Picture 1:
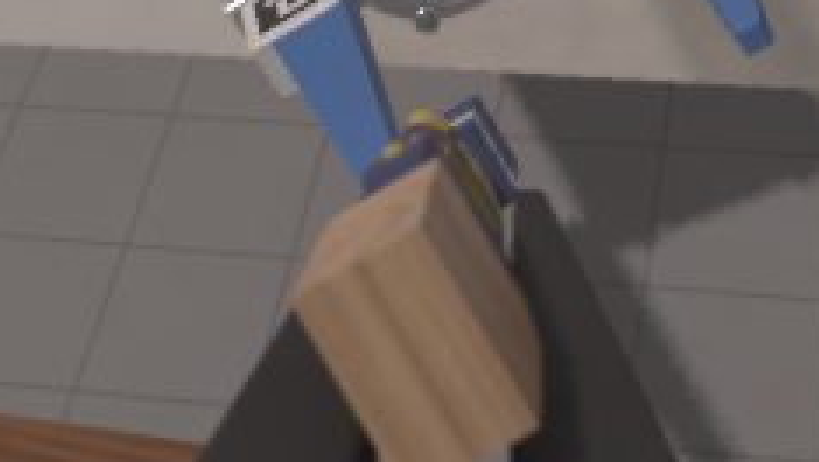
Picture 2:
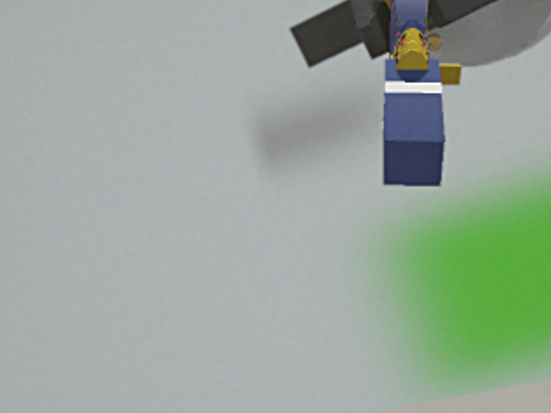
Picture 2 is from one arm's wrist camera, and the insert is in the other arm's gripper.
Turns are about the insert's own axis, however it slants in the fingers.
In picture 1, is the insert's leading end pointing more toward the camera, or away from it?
away
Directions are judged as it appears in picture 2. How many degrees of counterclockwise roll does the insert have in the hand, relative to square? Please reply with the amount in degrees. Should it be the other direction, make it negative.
-30
